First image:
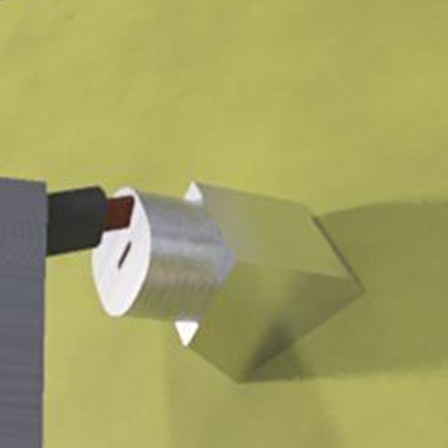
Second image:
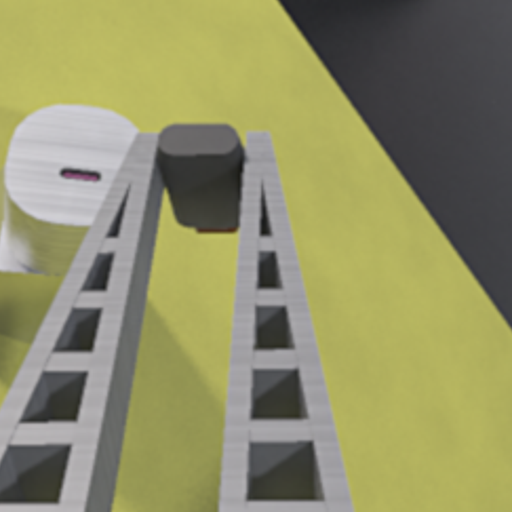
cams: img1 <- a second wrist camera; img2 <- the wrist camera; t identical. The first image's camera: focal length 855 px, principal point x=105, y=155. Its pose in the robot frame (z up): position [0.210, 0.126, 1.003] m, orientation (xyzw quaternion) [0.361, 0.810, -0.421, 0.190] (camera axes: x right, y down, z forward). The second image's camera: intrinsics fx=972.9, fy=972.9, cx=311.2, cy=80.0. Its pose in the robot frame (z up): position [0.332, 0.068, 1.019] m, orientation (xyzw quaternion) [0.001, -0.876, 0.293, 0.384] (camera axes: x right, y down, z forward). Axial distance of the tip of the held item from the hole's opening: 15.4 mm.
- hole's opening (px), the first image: x=124, y=255
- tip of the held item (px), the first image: x=130, y=211
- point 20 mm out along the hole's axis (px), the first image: x=47, y=243
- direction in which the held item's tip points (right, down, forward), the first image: [0.90, -0.12, 0.42]
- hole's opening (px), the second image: x=80, y=174
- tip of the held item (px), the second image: x=216, y=228
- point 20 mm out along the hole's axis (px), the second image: x=87, y=113
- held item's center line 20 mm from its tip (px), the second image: x=207, y=181
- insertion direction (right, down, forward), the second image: [-0.24, 0.66, 0.71]
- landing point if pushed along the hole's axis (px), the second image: x=203, y=271
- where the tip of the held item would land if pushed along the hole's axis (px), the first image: x=197, y=223

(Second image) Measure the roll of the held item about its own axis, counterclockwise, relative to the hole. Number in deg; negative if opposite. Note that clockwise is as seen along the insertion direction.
0

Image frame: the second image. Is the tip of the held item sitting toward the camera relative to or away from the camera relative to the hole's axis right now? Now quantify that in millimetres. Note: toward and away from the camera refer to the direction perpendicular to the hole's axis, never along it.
17.8 mm toward

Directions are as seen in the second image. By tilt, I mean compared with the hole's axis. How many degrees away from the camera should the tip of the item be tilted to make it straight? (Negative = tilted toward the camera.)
-12°

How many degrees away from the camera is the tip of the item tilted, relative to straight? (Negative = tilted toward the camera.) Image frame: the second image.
12°

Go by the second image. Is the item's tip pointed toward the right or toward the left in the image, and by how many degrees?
Toward the right, 13°
